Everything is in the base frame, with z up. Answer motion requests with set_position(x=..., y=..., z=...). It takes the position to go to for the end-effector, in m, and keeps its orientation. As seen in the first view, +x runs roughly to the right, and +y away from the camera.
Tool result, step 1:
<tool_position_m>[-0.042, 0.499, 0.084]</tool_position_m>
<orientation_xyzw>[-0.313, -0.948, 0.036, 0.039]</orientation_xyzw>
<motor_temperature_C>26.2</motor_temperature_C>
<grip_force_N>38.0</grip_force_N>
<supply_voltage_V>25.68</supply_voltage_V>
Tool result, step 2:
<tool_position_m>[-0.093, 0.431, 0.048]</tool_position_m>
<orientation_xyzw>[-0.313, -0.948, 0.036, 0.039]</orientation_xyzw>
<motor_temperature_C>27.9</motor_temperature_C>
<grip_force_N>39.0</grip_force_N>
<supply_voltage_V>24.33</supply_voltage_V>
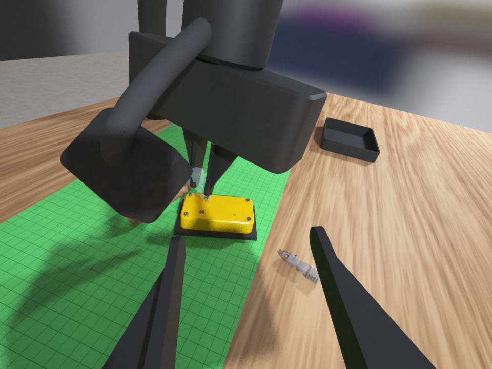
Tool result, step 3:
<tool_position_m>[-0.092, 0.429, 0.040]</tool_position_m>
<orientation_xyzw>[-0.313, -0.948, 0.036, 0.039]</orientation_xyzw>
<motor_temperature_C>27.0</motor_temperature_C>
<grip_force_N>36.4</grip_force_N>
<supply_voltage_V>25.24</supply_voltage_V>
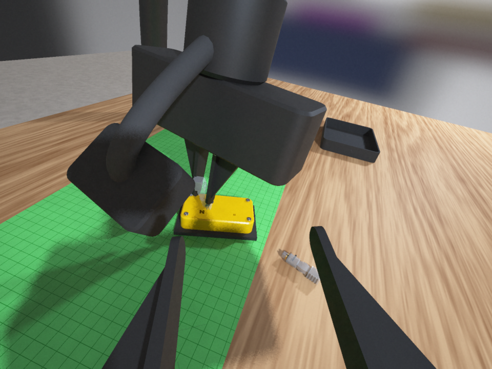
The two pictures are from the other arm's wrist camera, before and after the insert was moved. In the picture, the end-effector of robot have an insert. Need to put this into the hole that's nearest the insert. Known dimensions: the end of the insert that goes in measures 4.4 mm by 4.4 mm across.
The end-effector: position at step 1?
[-0.042, 0.499, 0.084]

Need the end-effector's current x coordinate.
-0.092 m

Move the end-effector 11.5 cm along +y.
set_position(x=-0.092, y=0.544, z=0.040)

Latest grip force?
36.4 N
